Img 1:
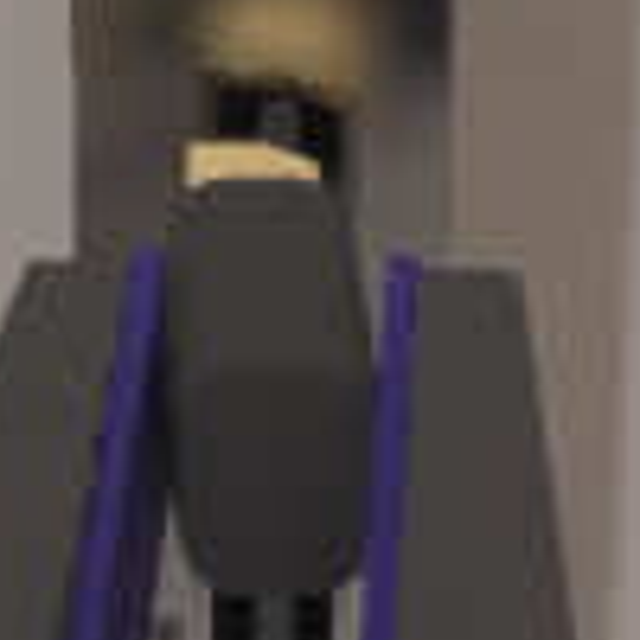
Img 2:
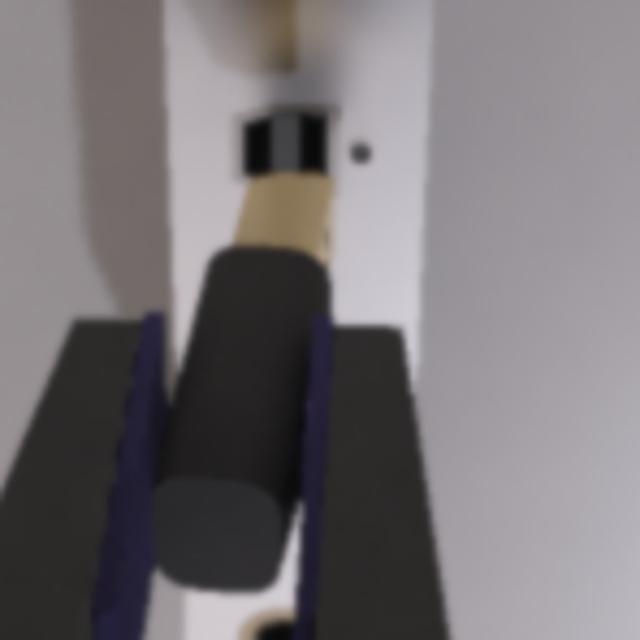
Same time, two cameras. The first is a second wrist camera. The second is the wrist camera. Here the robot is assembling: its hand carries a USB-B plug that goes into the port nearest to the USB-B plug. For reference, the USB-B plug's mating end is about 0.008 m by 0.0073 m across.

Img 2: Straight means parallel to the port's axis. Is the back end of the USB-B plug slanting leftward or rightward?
It slants leftward.
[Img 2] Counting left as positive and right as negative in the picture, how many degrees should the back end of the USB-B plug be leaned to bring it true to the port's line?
-5.7°
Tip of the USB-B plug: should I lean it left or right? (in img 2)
Left.
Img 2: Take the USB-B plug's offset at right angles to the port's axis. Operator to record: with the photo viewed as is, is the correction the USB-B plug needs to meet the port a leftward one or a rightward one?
Leftward
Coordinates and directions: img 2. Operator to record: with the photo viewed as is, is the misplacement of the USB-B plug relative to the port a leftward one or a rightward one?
Rightward
